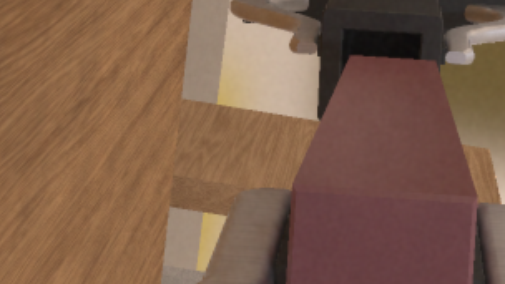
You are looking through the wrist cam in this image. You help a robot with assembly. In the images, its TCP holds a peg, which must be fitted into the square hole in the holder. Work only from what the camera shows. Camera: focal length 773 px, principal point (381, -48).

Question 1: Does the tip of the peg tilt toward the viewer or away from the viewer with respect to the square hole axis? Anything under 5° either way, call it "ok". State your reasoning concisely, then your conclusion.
If it were straight, the peg would be seen about 19° from end-on
It's seen about 11° from end-on
Its rear end leans 19 - 11 = 8° toward the viewer, so its tip points away from the viewer
Answer: away
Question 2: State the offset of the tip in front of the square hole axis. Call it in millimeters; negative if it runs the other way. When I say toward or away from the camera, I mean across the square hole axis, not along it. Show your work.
Tip at (390, 100), square hole at (379, 70)
Gap along the axis ≈ 20.3 mm
Pushed straight in, it lands at (392, 73)
Its miss has a component of 2.2 px away from the viewer
Scale that way ≈ 3.81 px/mm
Offset = 2.2 / 3.81 = 0.6 mm
Answer: -0.6
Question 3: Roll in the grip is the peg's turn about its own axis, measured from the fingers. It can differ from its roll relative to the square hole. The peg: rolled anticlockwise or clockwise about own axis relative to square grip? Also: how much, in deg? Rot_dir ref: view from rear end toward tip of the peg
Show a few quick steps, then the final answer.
Across its tip, its midline runs from (350, 97) to (430, 102)
Square in the fingers, that would run from (350, 97) to (430, 102)
So it's rolled about 0°
Answer: 0°
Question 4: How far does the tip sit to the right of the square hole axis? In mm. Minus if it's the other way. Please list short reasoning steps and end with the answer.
Tip at (390, 100), square hole at (379, 70)
Gap along the axis ≈ 20.3 mm
Pushed straight in, it lands at (392, 73)
Its miss has a component of 12.7 px to the right
Scale that way ≈ 3.95 px/mm
Offset = 12.7 / 3.95 = 3.2 mm
Answer: +3.2
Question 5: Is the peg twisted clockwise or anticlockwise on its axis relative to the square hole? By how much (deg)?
0°
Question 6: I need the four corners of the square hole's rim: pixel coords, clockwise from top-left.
(343, 29), (420, 34), (415, 109), (339, 104)
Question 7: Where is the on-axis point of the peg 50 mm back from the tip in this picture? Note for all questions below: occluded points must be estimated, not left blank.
(386, 161)
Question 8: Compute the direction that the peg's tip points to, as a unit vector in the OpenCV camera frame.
[0.02, -0.01, 1.00]
